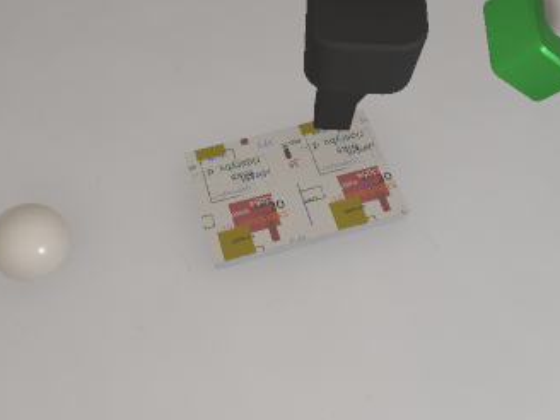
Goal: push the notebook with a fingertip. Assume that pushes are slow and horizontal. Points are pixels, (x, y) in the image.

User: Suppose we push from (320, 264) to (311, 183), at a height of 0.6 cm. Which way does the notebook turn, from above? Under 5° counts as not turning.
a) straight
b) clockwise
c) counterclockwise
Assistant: c
